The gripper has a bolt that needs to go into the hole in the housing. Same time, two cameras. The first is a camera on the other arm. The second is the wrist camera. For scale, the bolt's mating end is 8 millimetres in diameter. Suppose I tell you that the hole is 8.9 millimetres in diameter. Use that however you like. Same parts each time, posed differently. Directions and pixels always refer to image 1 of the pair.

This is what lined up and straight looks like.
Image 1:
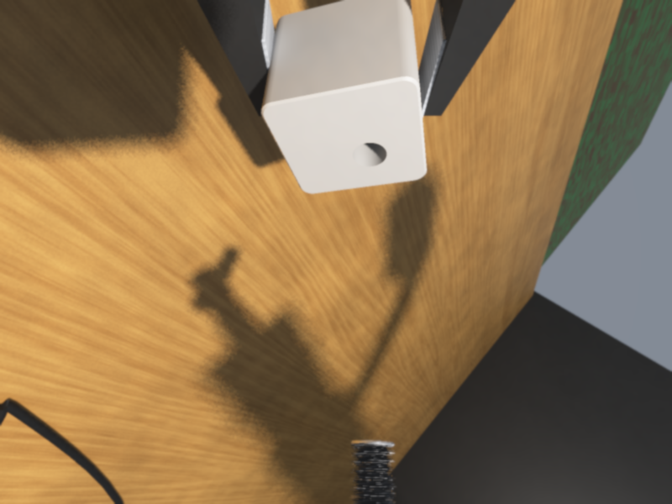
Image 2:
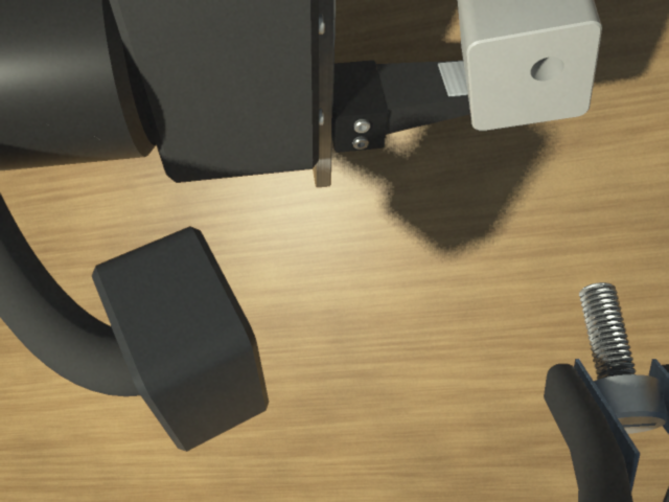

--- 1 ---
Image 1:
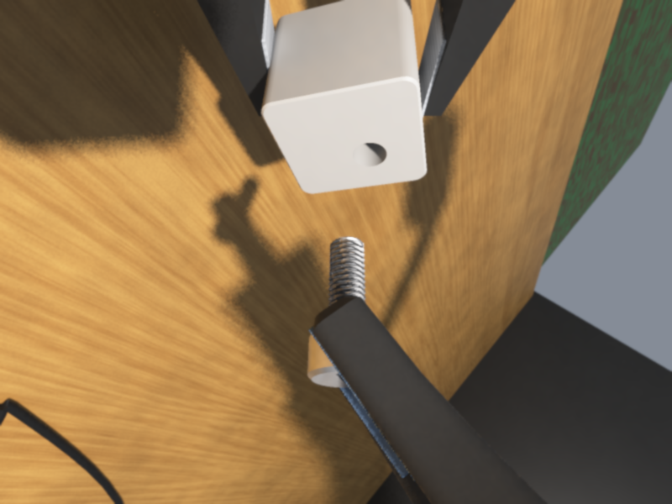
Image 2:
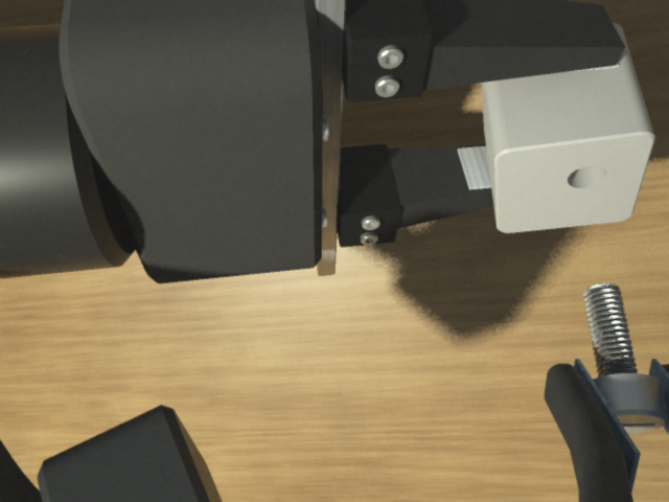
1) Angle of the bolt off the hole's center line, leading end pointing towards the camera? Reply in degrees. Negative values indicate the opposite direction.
-2
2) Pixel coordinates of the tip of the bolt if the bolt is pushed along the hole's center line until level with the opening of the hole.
(349, 155)

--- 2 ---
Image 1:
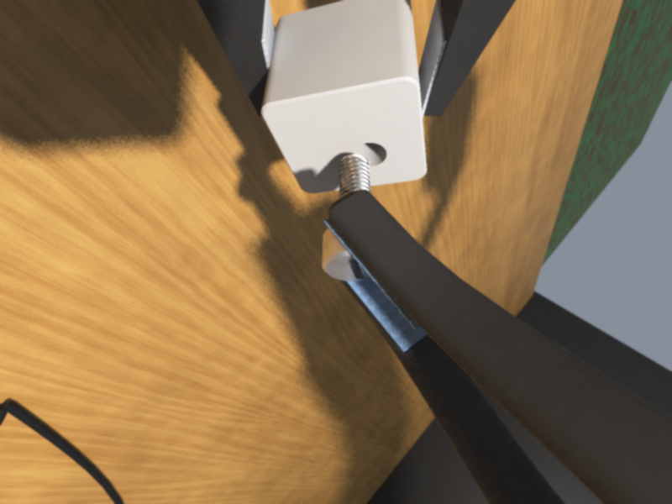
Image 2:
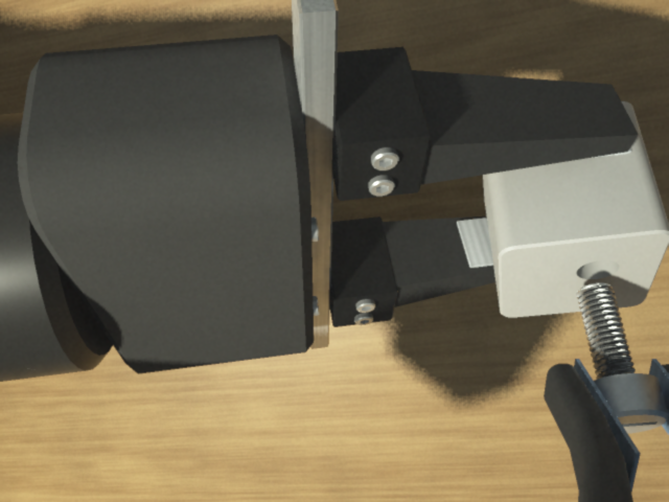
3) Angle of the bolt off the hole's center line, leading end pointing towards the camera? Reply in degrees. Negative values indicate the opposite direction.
1
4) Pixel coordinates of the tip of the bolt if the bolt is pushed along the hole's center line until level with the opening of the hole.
(354, 154)

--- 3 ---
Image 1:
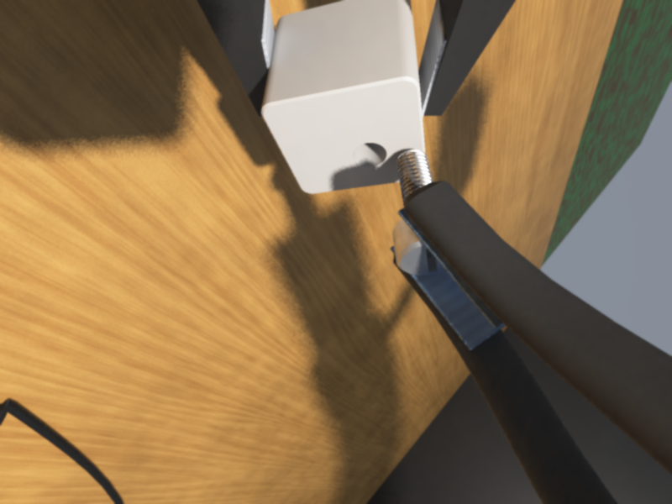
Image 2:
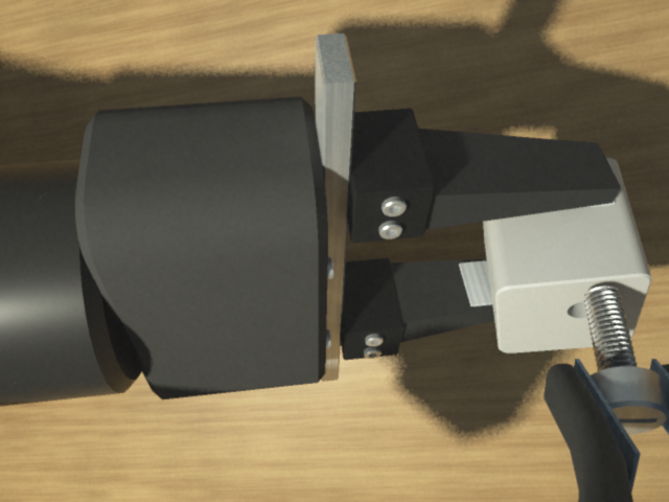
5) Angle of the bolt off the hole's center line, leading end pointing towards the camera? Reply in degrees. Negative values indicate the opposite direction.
-3
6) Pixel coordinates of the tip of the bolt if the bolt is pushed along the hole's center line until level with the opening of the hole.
(411, 154)

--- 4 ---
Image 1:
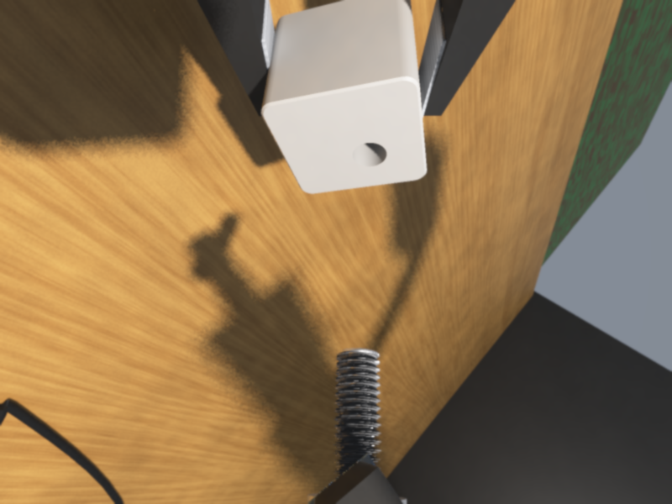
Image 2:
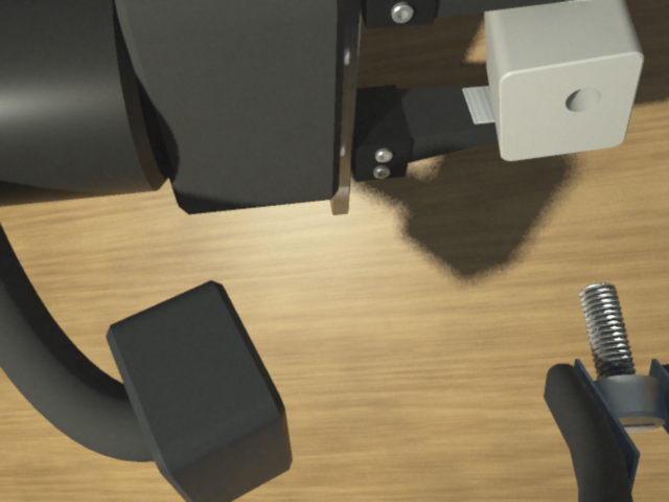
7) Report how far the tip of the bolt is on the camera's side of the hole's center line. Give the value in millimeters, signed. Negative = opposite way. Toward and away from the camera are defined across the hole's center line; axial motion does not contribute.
6.3
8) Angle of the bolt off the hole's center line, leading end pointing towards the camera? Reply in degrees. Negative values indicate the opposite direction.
0
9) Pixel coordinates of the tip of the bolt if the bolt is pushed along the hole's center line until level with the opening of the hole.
(359, 137)
